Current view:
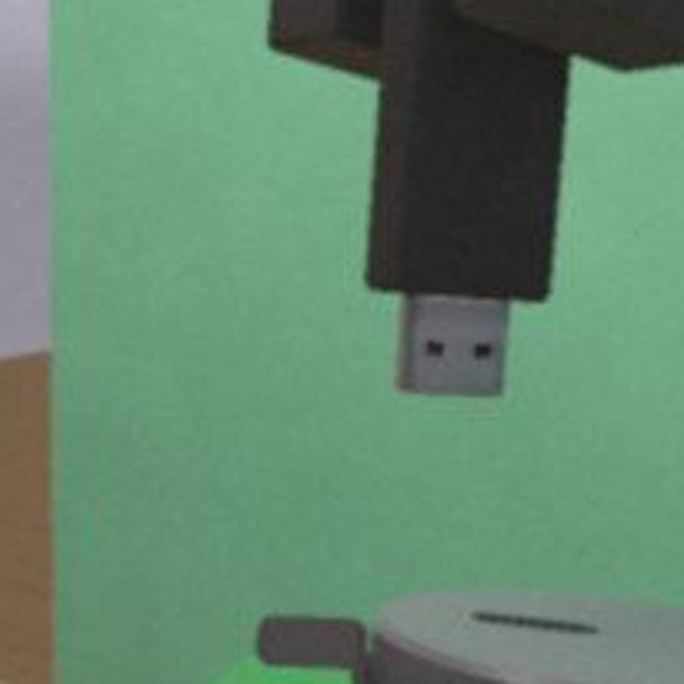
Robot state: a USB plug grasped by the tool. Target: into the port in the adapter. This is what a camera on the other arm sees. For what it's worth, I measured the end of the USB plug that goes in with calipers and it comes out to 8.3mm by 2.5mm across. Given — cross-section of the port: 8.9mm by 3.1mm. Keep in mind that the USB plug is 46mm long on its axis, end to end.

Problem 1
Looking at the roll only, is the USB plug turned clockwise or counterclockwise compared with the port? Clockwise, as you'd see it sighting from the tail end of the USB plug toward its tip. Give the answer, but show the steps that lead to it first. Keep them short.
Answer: Across its tip, its midline runs from (395, 391) to (501, 396)
Matched to the port, that would run from (393, 389) to (505, 399)
So it's rolled about 26° counterclockwise
Answer: Counterclockwise
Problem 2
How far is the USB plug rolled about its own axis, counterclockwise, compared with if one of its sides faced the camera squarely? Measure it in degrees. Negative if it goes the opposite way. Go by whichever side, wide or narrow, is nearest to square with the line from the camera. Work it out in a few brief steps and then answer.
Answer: Across its tip, its midline runs from (395, 391) to (501, 396)
Square to the camera, that would run from (392, 389) to (505, 398)
So it's rolled about 20° counterclockwise
Answer: 20
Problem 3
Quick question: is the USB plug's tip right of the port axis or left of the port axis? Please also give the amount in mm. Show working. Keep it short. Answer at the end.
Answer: Tip at (448, 394), port at (534, 623)
Gap along the axis ≈ 17.0 mm
Pushed straight in, it lands at (428, 627)
Its miss has a component of 105.4 px left
Scale that way ≈ 13.51 px/mm
Offset = 105.4 / 13.51 = 7.8 mm
Answer: Left, 7.8 mm
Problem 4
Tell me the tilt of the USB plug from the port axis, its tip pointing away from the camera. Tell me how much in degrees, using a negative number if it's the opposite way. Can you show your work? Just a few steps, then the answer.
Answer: If it were straight, the USB plug would be seen about 89° from end-on
It's seen about 85° from end-on
Its tail end leans 89 - 85 = 4° toward the camera, so its tip points away from the camera
Answer: 4
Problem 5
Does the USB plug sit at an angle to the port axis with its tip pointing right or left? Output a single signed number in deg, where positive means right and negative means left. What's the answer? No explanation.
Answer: 0
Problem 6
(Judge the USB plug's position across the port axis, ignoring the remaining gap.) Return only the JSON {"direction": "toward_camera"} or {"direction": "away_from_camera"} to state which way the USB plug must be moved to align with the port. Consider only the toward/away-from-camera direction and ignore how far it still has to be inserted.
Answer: {"direction": "away_from_camera"}
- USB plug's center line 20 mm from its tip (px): (471, 113)
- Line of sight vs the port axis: 79°
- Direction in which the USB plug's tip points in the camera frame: [-0.07, 0.99, 0.11]
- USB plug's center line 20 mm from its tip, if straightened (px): (473, 117)
